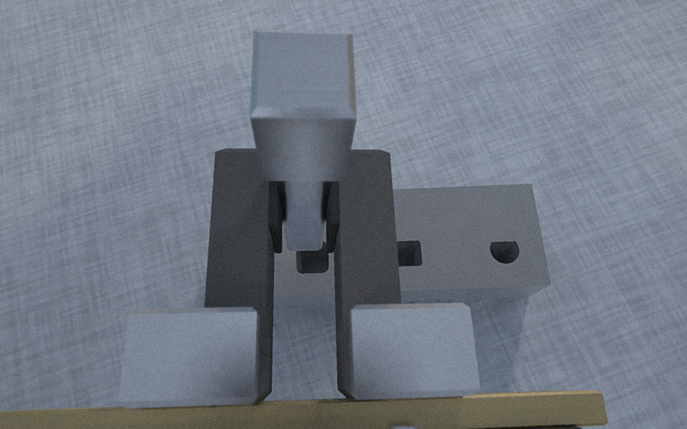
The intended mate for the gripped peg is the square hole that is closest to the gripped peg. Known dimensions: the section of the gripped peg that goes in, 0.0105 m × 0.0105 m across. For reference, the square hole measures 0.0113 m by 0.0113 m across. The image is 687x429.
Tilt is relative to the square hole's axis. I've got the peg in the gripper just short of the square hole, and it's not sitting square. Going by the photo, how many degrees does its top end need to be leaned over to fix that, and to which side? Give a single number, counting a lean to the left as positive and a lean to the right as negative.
5°
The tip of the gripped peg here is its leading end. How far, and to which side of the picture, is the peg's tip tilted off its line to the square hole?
5° to the left
